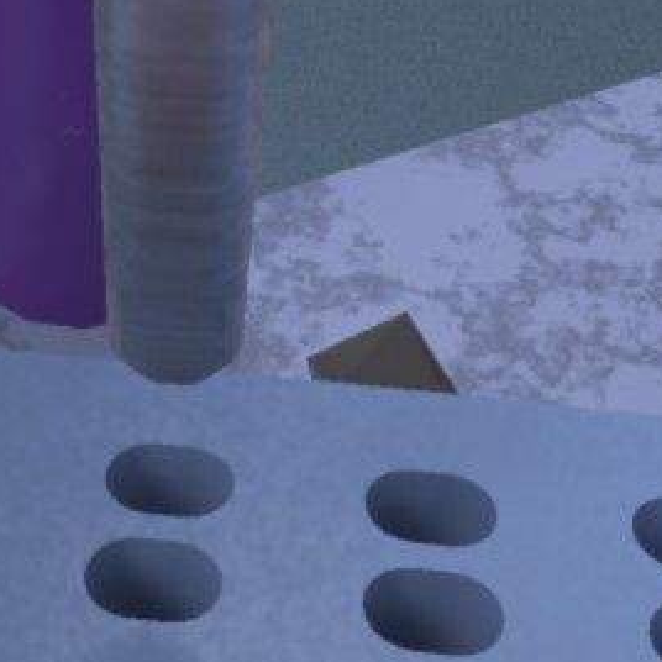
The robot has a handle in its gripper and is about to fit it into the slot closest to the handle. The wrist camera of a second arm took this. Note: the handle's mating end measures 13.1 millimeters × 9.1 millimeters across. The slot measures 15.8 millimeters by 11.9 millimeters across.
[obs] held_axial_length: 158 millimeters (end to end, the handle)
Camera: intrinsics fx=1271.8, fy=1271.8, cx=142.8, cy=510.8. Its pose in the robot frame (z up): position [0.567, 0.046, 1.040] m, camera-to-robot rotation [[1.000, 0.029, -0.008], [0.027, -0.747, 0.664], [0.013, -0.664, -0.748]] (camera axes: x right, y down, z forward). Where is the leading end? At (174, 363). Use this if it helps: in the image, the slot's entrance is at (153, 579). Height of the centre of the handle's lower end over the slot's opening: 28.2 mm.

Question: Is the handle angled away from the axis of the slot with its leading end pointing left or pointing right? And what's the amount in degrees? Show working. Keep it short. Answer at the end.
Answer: Leading end at (174, 363)
30 mm back along its center line: (179, 120)
If it were straight, that would be at (186, 89)
The difference has a component of 5.3 px left
At about 12.32 px/mm, that's 5.3 / 12.32 = 0.4 mm
Its back end leans asin(0.4 / 30) = 1° that way, so its leading end points right
=> Right, 1°

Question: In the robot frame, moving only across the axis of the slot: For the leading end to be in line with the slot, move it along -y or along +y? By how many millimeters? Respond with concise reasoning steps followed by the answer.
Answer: Move right ≈ -1.4 mm, along [1.00, -0.01, 0.00]
Move to the far side ≈ -5.1 mm, along [0.01, 1.00, 0.00]
y: -1.4 × -0.01 + -5.1 × 1.0 = -5.1 mm
=> -y, 5.1 mm

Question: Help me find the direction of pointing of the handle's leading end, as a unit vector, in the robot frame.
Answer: [0.02, 0.14, -0.99]

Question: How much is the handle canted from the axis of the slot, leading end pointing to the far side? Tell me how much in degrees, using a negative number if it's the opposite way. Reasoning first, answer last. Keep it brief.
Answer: If it were straight, the handle would be seen about 48° from end-on
It's seen about 40° from end-on
Its back end leans 48 - 40 = 8° to the near side, so its leading end points to the far side
=> 8

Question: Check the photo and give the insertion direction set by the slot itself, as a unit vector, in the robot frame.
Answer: [0.00, 0.00, -1.00]

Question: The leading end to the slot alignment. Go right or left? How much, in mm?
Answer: Left, 1.4 mm

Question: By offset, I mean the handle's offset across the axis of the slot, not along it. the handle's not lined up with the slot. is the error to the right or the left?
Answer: to the right

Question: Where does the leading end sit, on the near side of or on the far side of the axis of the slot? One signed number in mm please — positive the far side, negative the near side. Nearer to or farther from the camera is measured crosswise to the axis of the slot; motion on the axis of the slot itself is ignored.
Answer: 5.1

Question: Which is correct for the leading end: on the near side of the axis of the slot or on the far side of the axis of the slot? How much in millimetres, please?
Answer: Far side, 5.1 mm

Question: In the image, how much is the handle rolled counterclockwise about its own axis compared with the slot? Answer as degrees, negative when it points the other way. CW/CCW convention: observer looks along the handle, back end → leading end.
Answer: 1

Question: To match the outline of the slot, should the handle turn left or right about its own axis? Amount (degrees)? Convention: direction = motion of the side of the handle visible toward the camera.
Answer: Left, 1°
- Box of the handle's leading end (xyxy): [135, 341, 213, 385]
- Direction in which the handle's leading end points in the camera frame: [0.01, 0.55, 0.83]
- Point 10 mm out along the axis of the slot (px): (155, 521)
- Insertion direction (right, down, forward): [-0.01, 0.66, 0.75]
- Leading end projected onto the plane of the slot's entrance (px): (166, 544)
